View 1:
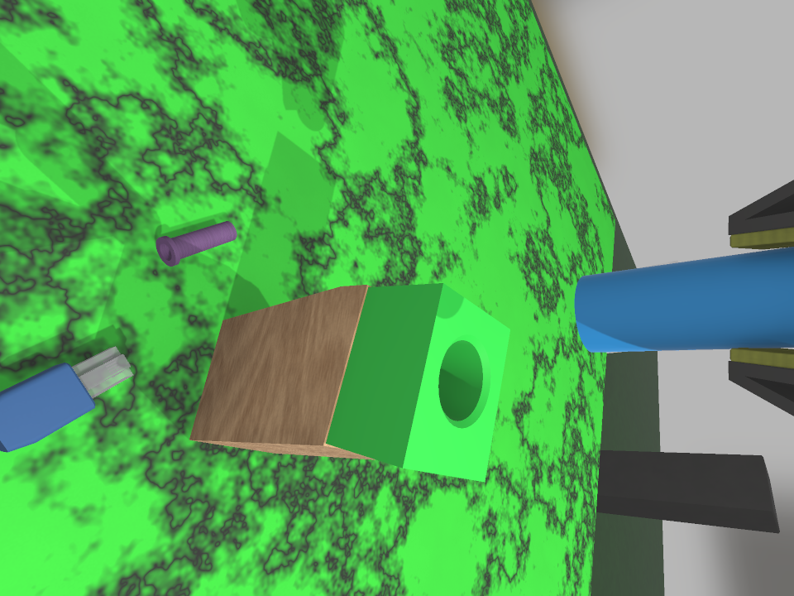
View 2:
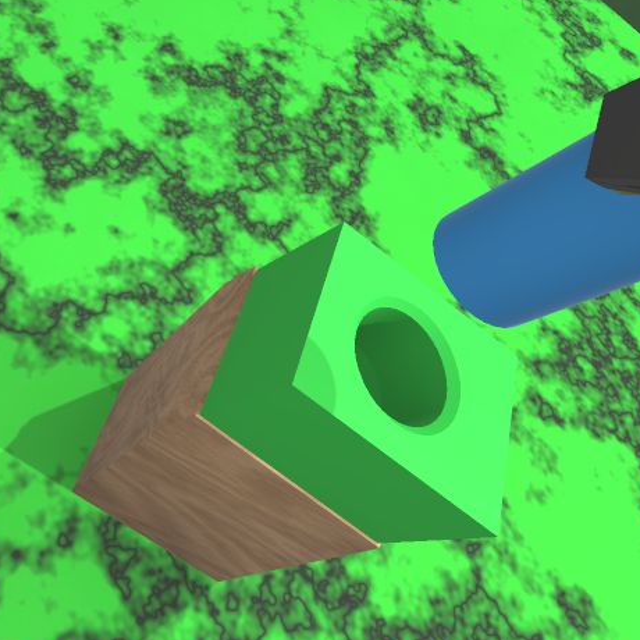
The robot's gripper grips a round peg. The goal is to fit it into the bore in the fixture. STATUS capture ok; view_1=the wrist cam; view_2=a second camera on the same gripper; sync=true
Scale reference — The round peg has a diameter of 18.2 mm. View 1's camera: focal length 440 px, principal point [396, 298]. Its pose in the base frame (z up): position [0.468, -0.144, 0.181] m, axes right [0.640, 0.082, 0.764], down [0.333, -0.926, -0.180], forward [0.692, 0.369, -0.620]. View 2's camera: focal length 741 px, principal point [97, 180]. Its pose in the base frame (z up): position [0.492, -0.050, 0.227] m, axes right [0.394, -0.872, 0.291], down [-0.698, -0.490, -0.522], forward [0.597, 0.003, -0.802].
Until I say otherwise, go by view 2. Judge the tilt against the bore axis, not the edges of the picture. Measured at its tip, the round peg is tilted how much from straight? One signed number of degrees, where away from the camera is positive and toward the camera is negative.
+4°
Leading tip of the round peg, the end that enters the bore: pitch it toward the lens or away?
Toward the lens
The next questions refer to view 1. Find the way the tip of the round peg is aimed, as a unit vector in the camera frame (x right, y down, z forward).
[-0.73, 0.11, 0.67]
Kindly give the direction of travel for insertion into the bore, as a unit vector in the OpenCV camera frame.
[-0.73, 0.02, 0.68]
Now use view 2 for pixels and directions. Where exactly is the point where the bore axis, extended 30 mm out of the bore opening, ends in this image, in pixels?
[553, 319]
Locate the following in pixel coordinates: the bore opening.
[408, 363]
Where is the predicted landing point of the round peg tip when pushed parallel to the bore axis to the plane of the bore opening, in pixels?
[327, 329]
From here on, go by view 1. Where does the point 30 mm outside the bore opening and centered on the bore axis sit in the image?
[572, 393]
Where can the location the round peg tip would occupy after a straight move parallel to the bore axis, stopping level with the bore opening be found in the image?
[469, 313]
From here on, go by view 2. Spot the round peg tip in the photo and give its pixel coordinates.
[484, 267]
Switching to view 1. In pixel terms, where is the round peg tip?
[589, 313]
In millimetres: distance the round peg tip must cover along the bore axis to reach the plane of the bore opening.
33.8 mm
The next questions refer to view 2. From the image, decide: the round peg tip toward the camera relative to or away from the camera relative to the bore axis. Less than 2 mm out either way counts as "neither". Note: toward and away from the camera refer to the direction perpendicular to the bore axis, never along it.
Toward
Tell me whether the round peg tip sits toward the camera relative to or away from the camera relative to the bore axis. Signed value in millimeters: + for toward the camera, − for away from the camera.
16.2
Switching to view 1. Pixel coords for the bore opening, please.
[466, 380]
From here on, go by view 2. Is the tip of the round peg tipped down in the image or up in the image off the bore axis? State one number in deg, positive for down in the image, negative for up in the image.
2
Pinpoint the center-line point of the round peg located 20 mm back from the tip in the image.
[609, 209]
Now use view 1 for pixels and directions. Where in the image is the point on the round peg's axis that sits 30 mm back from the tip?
[750, 300]
